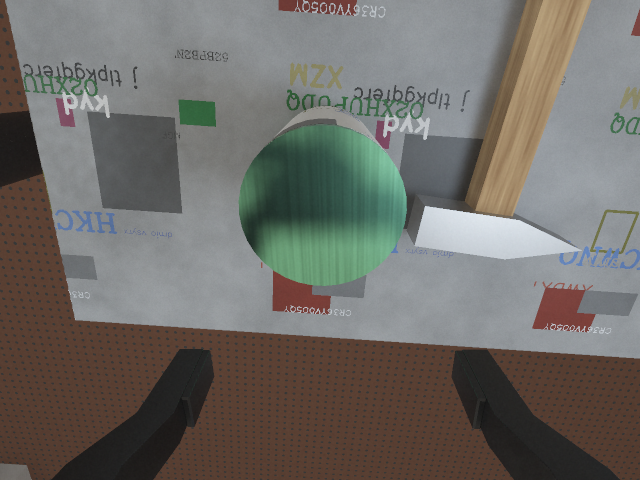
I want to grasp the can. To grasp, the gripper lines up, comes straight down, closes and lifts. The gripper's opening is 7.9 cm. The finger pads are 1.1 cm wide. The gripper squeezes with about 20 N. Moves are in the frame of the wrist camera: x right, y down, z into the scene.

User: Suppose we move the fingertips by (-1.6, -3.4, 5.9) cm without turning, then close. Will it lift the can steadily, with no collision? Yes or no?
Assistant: No
